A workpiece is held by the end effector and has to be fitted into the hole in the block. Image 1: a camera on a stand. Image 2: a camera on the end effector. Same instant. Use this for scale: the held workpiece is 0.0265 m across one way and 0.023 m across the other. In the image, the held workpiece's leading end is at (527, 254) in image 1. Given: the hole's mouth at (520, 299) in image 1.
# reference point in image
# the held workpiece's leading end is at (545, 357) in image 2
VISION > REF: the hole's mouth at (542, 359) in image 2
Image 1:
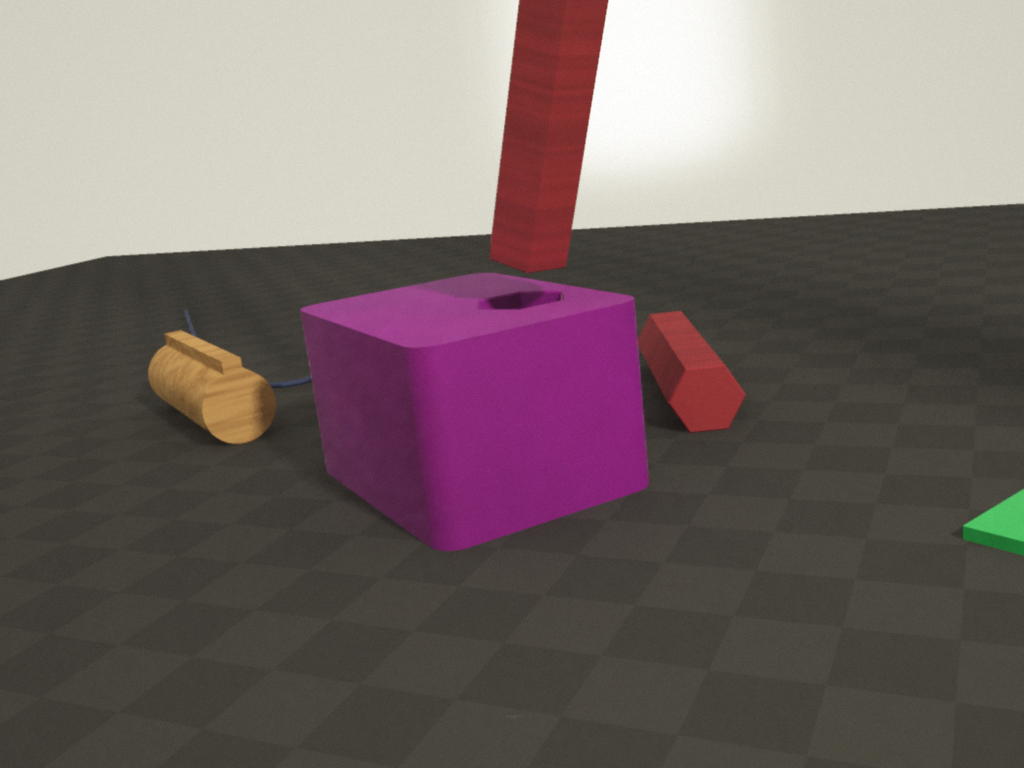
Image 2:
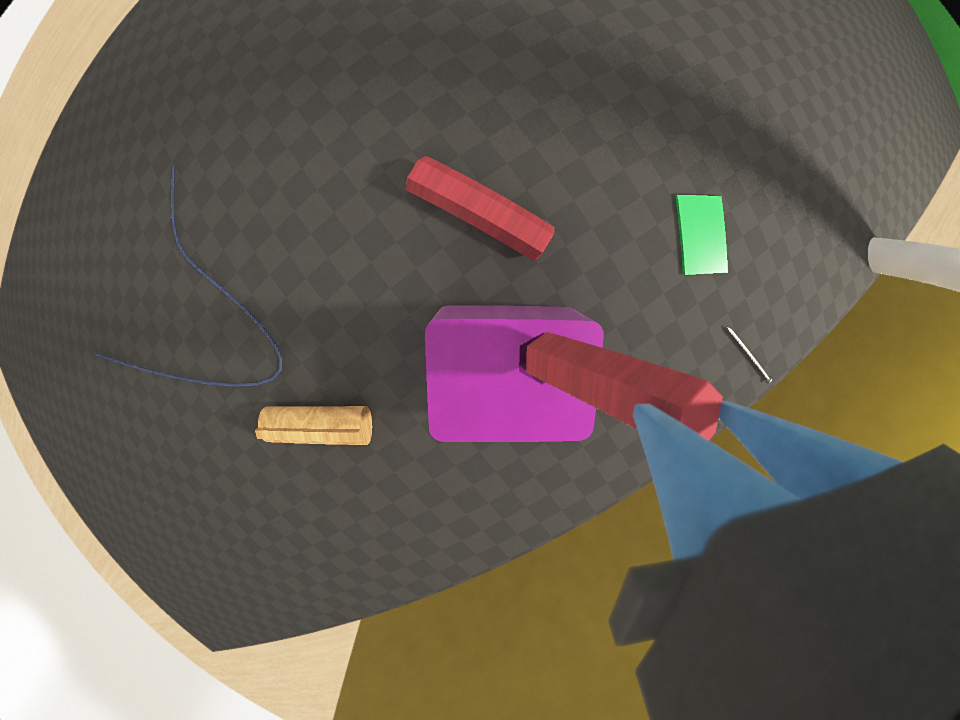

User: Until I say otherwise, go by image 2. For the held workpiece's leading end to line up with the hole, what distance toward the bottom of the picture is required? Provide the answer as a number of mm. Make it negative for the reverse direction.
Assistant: 4.7

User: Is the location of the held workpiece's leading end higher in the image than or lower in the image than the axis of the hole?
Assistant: higher

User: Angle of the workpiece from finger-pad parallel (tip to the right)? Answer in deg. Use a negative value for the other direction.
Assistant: -21.9

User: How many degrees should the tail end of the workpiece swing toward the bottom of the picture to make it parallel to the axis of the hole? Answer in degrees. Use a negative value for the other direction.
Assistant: 2.3

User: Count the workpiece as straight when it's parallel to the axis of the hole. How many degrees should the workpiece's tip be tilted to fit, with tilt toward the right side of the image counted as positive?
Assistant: 21.9°

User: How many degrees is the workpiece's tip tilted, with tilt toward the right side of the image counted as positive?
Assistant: -21.9°
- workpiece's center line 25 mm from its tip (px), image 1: (538, 177)
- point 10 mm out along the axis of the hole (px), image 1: (516, 267)
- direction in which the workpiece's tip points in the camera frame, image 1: [-0.12, 0.84, 0.54]
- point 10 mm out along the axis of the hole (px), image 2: (545, 364)
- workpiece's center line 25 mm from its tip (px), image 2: (574, 368)
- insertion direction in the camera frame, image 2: [0.01, -0.29, 0.96]
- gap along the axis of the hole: 13.1 mm
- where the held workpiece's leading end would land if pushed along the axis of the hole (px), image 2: (541, 350)
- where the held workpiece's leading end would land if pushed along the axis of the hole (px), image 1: (531, 296)

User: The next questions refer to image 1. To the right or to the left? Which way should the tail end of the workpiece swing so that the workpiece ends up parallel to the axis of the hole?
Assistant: left

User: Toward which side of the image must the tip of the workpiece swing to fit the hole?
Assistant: Right
